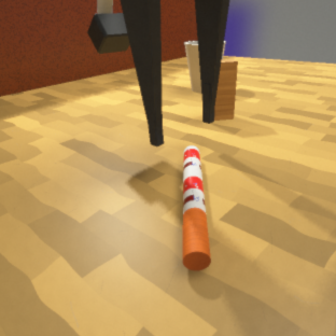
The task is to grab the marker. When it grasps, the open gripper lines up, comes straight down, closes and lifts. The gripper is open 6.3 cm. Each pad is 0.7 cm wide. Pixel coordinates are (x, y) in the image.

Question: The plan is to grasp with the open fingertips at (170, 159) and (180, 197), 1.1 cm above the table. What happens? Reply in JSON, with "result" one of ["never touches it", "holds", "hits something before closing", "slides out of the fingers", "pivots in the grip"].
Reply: {"result": "hits something before closing"}
